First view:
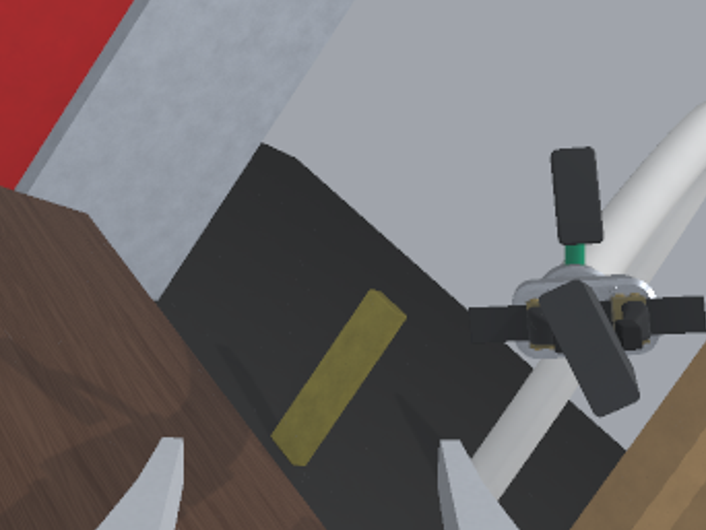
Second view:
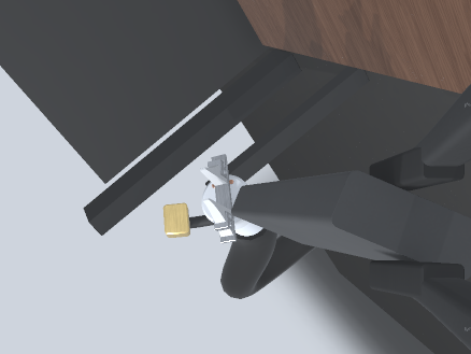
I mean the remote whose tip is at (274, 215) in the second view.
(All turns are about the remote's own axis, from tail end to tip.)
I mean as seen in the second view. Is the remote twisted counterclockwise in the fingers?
No

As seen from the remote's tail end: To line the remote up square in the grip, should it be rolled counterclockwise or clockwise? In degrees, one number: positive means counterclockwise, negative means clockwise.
+21.5
